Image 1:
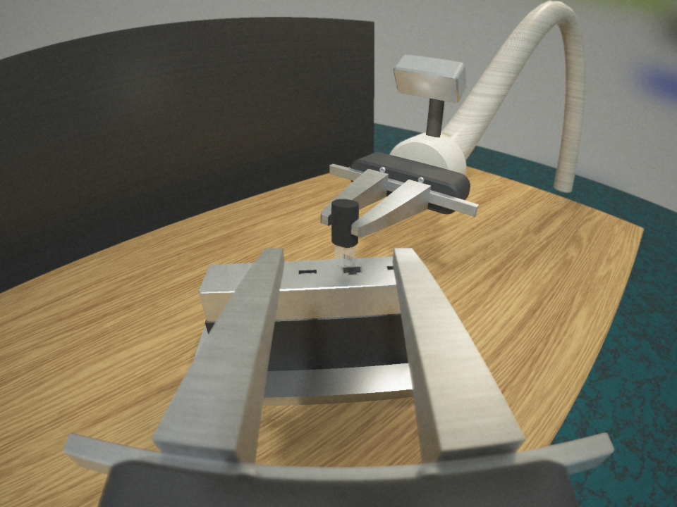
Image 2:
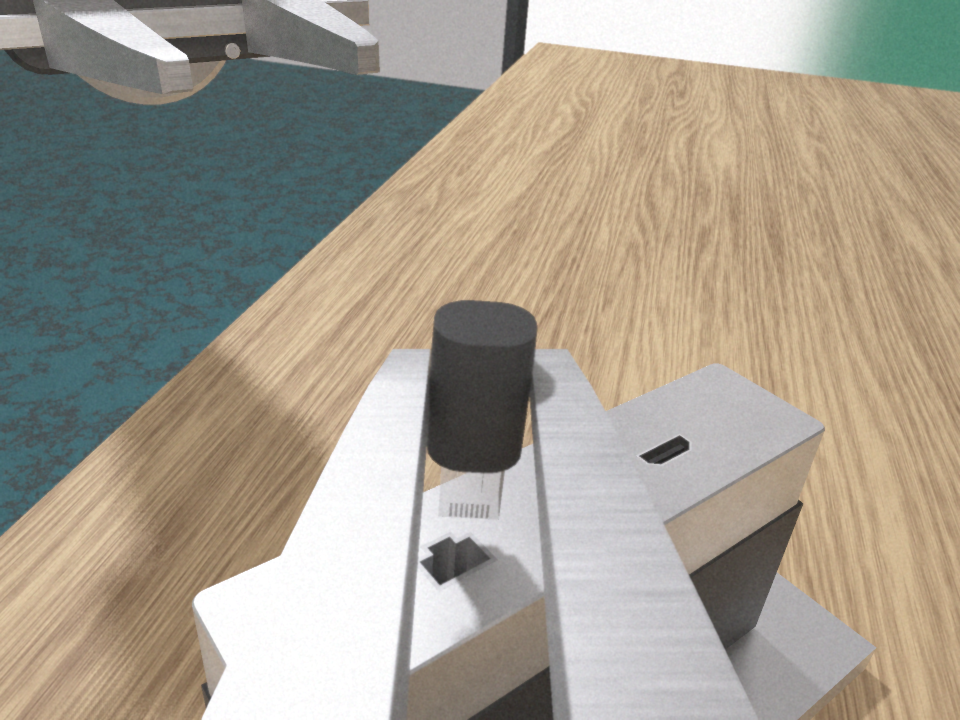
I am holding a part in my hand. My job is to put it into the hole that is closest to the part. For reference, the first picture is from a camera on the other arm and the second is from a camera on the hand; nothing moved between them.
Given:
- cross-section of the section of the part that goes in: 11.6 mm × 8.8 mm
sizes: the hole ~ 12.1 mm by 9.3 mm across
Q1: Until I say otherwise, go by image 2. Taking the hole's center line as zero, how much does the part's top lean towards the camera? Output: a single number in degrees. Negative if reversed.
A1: 2
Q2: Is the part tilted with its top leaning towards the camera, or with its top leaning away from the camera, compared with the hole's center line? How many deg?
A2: towards, 2°
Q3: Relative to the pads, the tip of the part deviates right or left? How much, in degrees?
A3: left, 4°
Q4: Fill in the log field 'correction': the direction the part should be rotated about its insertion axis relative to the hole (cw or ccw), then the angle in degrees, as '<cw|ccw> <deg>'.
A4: ccw 37
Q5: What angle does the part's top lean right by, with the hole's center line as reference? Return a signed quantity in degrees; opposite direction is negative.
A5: 1
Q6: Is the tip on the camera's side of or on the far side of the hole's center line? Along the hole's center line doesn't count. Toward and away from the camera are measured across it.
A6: far side
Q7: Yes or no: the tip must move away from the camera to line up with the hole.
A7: no
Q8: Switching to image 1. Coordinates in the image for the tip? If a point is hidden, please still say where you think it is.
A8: (344, 262)
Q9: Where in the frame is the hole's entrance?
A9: (352, 269)
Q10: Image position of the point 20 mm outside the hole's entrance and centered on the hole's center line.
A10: (352, 244)
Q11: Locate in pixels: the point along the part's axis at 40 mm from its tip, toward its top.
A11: (345, 206)
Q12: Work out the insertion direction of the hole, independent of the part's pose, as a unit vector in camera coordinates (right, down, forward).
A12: [0.02, 0.86, 0.51]
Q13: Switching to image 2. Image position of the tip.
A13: (468, 506)
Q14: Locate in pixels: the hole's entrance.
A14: (455, 560)
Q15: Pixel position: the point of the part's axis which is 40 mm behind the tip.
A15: (484, 334)
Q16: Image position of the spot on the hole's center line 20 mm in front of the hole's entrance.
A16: (460, 482)
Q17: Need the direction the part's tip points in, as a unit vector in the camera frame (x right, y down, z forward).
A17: [-0.07, 0.82, 0.57]
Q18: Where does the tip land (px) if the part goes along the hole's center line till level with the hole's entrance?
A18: (466, 538)
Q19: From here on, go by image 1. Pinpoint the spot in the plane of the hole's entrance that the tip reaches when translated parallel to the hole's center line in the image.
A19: (344, 273)
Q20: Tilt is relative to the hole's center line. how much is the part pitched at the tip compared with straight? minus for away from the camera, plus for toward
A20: +2°
